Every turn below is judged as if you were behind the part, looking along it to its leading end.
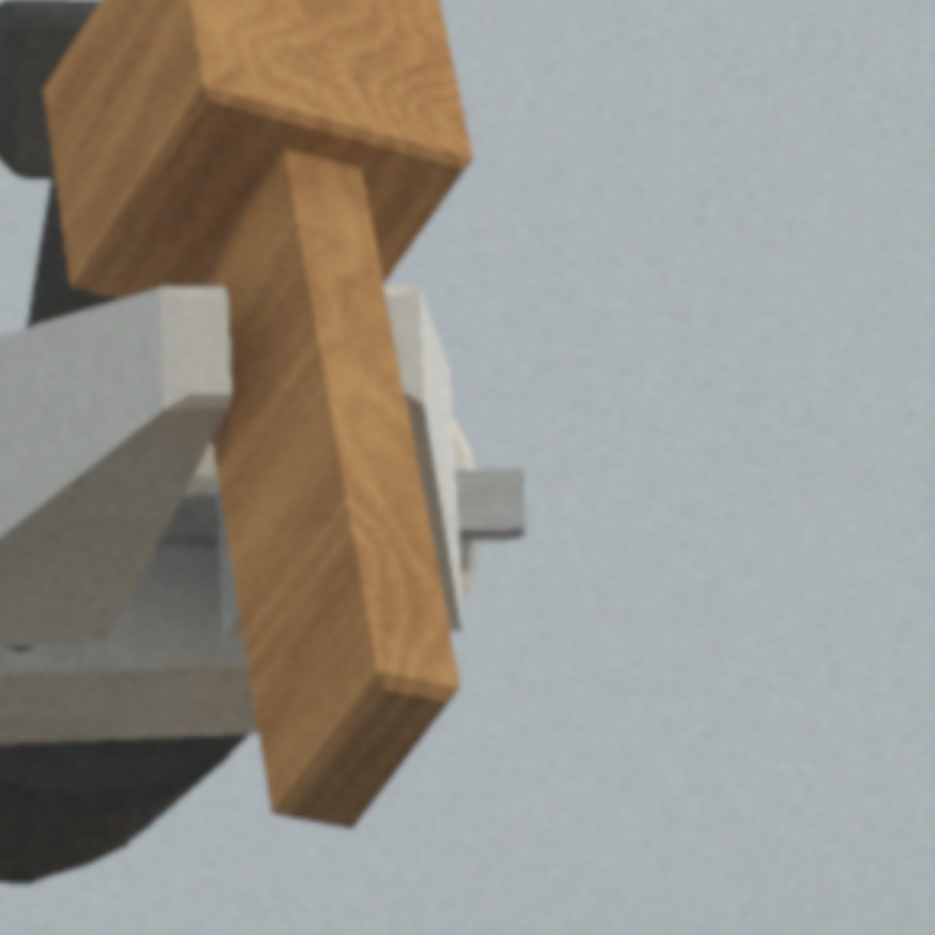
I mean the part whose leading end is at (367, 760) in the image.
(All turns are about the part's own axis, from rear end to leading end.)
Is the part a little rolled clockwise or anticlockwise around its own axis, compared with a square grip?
anticlockwise
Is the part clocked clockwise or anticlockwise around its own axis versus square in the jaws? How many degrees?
anticlockwise, 19.5 deg
